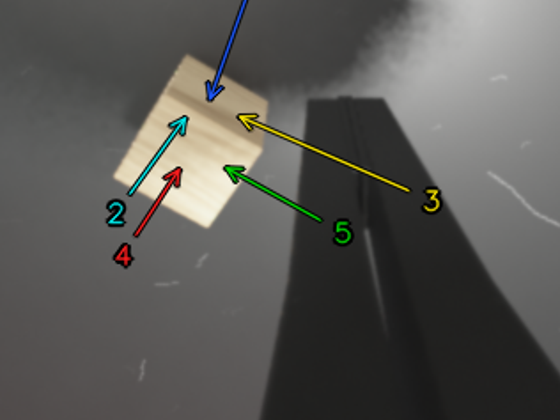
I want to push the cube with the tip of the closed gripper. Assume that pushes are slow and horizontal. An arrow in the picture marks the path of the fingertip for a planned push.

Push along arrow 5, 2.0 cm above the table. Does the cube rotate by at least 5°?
No
